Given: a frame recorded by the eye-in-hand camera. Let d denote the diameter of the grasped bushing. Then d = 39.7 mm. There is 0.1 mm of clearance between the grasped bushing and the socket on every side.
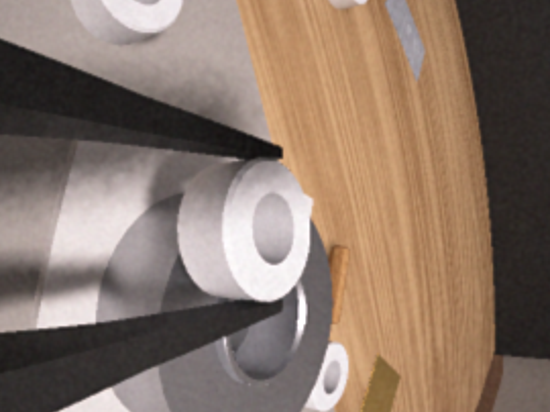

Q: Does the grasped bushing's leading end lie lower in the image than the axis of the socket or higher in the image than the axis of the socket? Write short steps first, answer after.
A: Leading end at [227, 230], socket at [271, 319]
Gap along the axis ≈ 2.2 mm
Pushed straight in, it lands at [221, 230]
Its miss has a component of 83.6 px up in the image
Scale that way ≈ 3.1 px/mm
Offset = 83.6 / 3.1 = 27.0 mm
Final answer: Higher

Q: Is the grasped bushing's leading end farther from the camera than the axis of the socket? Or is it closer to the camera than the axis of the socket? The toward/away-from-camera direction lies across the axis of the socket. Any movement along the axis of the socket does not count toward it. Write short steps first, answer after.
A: Leading end at [227, 230], socket at [271, 319]
Gap along the axis ≈ 2.2 mm
Pushed straight in, it lands at [221, 230]
Its miss has a component of 58.6 px closer to the camera
Scale that way ≈ 1.98 px/mm
Offset = 58.6 / 1.98 = 29.6 mm
Final answer: Closer

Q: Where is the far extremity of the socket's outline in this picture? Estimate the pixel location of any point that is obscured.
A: [302, 319]

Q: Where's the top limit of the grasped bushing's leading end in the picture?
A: [232, 165]

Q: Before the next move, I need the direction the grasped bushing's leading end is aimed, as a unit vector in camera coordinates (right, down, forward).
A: [-0.80, 0.04, 0.60]
